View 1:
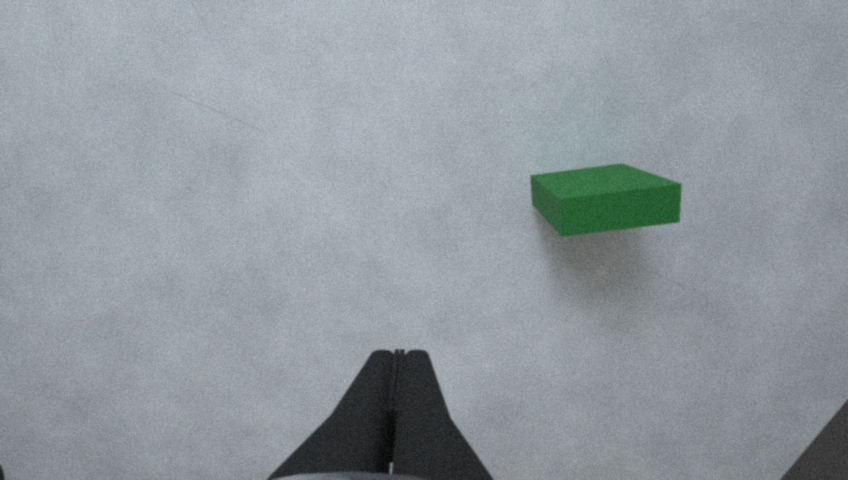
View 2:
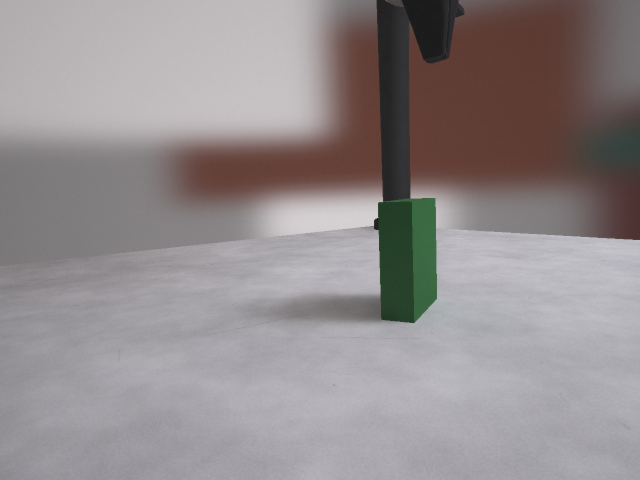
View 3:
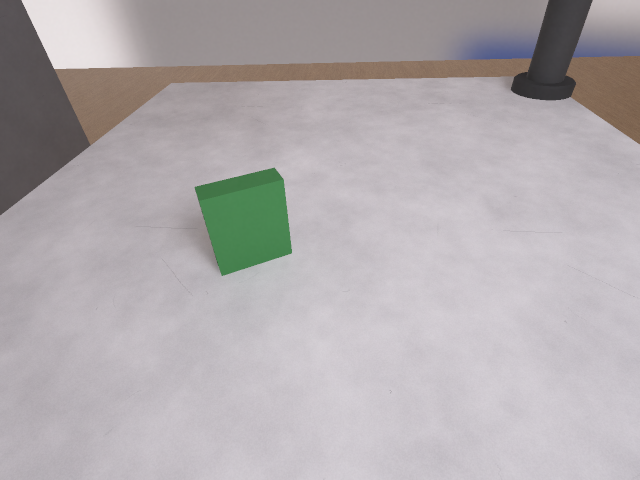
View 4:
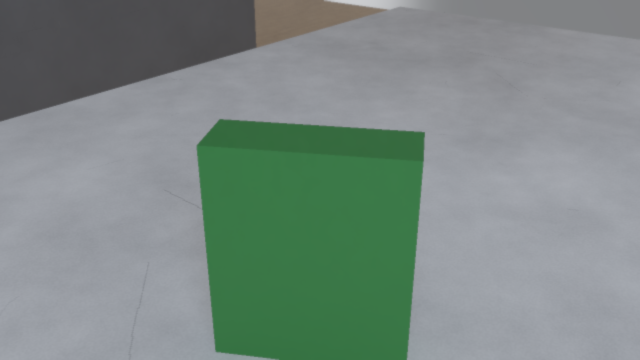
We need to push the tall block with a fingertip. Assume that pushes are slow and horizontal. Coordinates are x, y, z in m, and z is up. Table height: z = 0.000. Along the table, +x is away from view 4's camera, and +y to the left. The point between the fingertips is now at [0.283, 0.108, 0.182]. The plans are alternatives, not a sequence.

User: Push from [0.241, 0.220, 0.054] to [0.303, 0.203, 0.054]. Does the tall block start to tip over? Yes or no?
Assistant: Yes

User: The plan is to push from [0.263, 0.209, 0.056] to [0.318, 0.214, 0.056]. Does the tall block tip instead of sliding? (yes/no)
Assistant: yes
